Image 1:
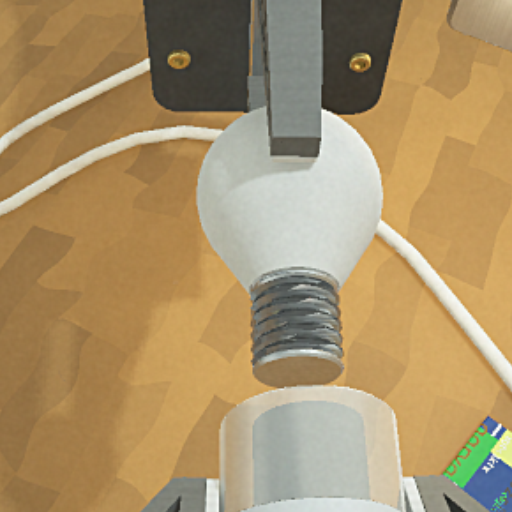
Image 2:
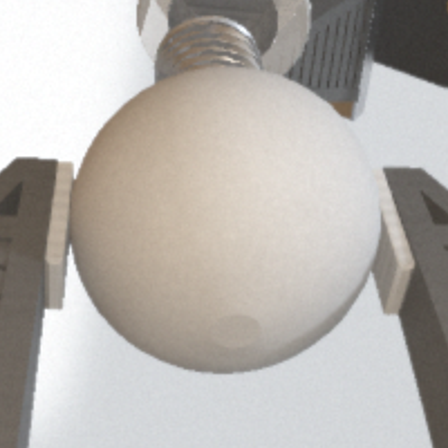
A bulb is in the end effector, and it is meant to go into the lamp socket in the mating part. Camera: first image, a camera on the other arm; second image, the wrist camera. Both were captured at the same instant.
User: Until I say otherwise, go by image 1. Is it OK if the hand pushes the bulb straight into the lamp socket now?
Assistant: Not yet. Swing the bulb's rear end 8 deg away from the camera, pivoting on its leading end. Shift the bulb 1.1 mm right and 1.3 mm toward the camera. Then push it straight in.
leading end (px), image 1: (298, 373)
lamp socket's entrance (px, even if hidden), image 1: (308, 426)
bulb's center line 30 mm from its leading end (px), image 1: (290, 206)
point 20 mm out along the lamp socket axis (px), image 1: (301, 308)
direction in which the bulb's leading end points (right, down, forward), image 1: [0.00, 0.88, -0.48]
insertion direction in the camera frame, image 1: [-0.01, 0.81, -0.59]
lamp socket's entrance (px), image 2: (222, 21)
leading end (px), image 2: (207, 59)
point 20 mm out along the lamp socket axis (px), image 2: (212, 97)
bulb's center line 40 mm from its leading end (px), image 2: (230, 273)
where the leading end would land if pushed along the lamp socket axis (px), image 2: (212, 26)
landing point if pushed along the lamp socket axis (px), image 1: (300, 431)
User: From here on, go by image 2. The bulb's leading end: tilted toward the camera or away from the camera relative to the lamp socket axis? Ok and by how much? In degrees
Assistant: 0 deg
